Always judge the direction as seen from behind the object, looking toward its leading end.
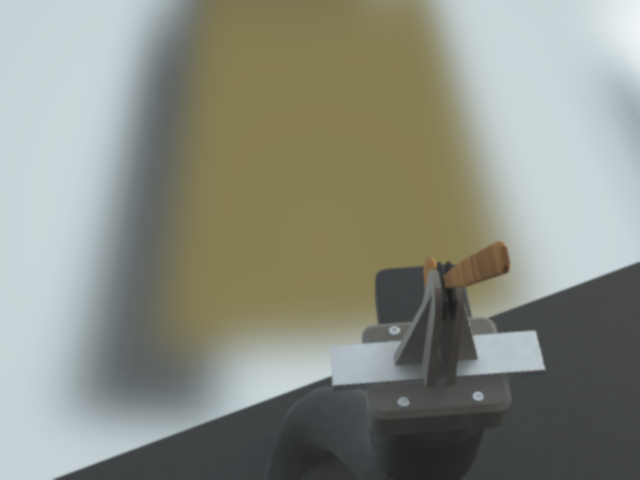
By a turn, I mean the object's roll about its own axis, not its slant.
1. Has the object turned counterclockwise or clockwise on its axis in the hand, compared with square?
clockwise
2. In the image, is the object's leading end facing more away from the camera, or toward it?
toward
